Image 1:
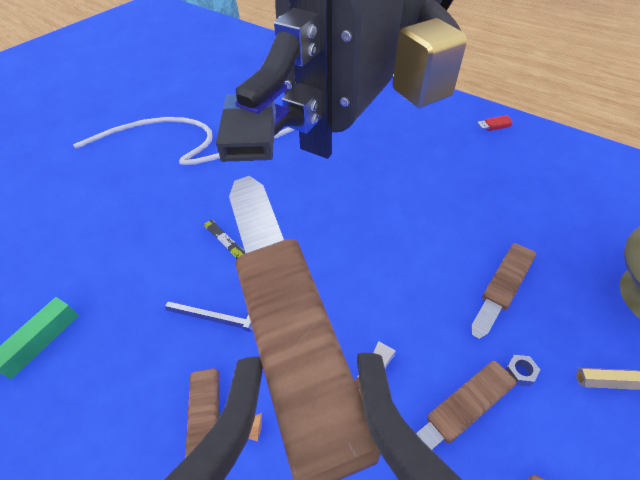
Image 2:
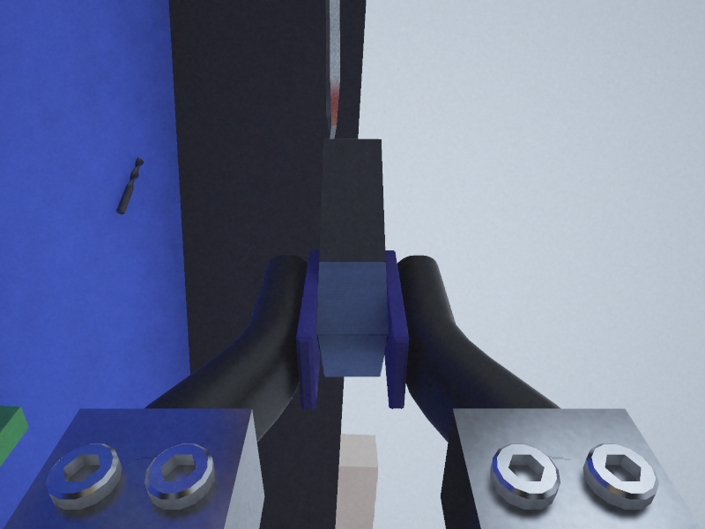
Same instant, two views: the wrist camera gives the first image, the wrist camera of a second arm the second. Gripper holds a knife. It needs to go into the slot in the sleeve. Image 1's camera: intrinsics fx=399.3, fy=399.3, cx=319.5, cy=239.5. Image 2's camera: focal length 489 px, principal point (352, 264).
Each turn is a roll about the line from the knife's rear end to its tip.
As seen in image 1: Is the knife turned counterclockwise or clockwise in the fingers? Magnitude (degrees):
6 deg counterclockwise
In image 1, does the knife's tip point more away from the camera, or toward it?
Away
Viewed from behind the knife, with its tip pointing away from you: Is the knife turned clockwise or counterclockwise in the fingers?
Counterclockwise
